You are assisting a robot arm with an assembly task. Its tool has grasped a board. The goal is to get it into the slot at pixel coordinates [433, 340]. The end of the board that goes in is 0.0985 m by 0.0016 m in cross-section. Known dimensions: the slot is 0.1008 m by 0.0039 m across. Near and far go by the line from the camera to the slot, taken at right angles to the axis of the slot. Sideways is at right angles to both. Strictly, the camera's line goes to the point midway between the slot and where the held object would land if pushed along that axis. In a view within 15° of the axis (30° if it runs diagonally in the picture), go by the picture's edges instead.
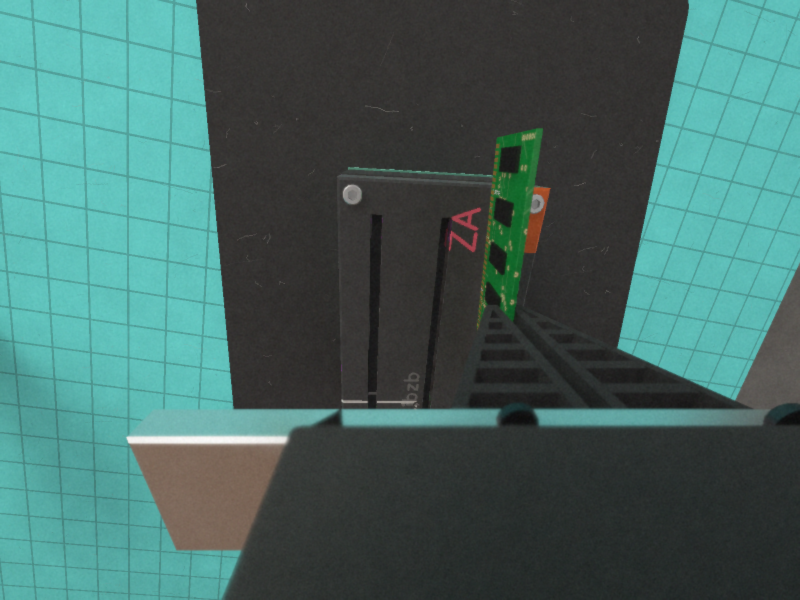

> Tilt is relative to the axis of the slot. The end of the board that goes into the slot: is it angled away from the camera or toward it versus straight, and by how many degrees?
Away from the camera, 2°

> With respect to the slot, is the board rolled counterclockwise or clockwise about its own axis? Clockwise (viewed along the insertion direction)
counterclockwise

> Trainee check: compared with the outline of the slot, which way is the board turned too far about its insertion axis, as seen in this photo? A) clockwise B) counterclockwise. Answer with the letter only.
B

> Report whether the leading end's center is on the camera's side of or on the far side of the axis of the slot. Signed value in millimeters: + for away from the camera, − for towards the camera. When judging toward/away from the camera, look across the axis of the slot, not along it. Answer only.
-16.0

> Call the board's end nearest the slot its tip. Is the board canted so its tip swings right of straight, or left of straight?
Right

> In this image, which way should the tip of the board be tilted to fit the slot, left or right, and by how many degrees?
Left, 3 degrees

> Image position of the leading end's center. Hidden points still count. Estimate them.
(483, 282)

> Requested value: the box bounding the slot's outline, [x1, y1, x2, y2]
[419, 219, 452, 430]

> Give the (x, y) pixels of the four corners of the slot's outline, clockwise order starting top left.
(441, 219), (452, 219), (427, 430), (419, 430)

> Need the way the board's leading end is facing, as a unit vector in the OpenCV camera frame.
[0.00, -0.40, 0.92]

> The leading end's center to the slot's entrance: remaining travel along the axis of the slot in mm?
3.6 mm

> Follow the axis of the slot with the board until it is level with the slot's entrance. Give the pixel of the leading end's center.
(480, 279)

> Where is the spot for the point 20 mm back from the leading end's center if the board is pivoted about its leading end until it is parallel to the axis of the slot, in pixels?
(501, 304)
